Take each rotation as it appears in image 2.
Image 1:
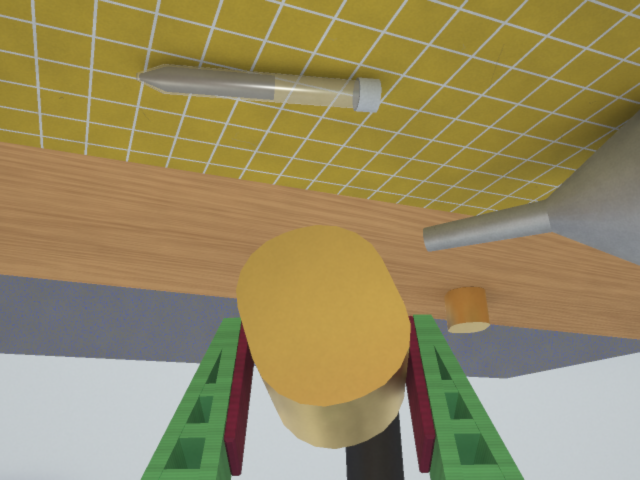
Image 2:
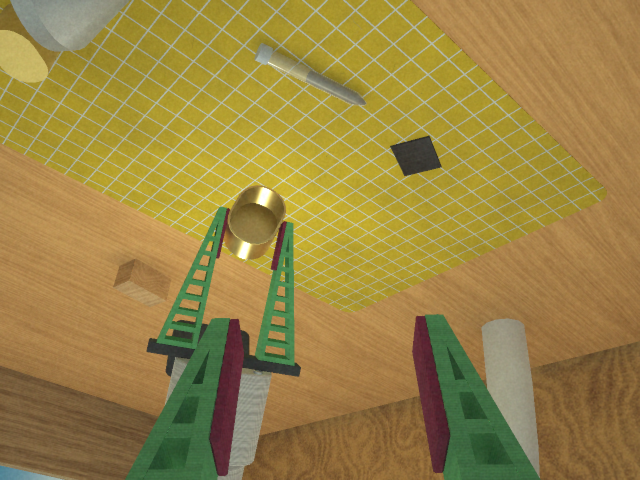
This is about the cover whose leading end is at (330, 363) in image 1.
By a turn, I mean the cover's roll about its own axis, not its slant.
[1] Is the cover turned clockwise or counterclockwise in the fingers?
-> clockwise

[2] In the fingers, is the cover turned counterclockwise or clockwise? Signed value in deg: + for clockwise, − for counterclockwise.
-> 18

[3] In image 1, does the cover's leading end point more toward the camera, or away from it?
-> away
